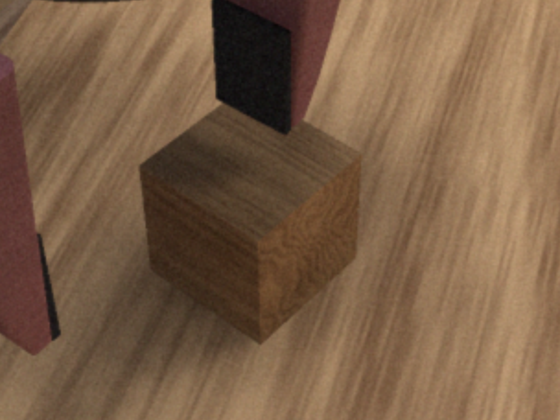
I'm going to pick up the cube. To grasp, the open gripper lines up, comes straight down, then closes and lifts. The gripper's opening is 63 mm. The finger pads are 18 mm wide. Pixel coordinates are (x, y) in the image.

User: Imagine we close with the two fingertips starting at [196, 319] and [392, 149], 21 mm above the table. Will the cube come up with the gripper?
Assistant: Yes.
